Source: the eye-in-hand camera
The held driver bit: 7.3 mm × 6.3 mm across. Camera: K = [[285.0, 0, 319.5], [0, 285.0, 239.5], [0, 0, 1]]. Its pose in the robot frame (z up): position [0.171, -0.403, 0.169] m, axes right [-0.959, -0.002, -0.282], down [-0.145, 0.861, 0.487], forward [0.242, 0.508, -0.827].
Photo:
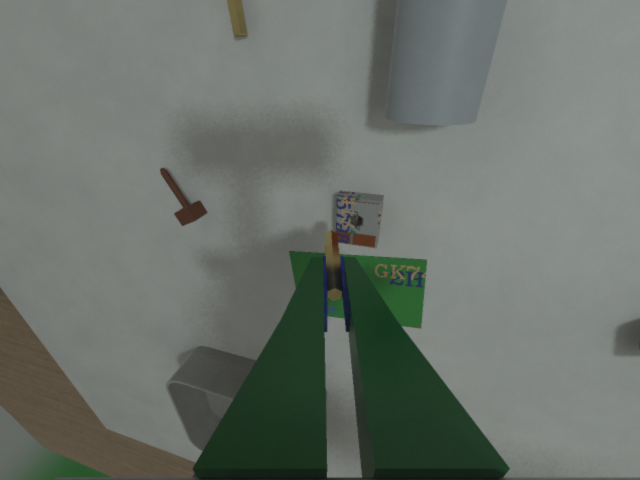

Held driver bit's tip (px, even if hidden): (330, 236)
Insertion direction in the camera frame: [0.28, -0.49, 0.83]
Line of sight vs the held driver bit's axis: 30°
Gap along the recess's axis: 13.7 mm
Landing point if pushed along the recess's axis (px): (337, 224)
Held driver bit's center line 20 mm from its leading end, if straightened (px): (319, 256)
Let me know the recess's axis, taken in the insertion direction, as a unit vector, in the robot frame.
[0.00, 0.00, -1.00]
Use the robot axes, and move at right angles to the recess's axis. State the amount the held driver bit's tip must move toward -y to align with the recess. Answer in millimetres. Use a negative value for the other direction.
3.3
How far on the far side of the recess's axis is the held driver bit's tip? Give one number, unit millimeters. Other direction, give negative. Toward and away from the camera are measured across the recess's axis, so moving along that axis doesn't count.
6.6
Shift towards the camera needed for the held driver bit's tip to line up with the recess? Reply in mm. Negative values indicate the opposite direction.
6.6
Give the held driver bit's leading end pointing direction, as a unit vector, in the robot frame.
[0.28, -0.01, -0.96]
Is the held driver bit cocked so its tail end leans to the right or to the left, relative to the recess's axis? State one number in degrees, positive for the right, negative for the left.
16
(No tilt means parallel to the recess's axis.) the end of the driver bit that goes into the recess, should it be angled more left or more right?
right
